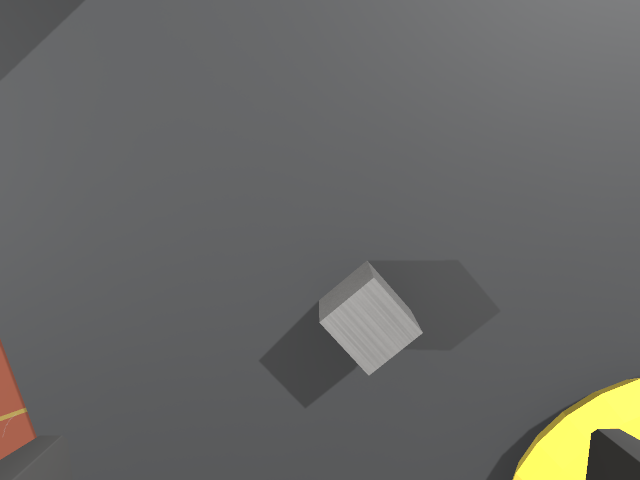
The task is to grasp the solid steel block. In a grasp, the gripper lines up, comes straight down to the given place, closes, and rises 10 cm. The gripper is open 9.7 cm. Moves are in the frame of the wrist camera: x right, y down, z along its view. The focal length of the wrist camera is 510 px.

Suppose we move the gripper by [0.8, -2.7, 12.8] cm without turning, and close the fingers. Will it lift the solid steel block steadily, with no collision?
No.

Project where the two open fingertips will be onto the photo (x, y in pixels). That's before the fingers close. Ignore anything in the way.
[231, 276] and [452, 274]

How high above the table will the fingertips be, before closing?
0.7 cm
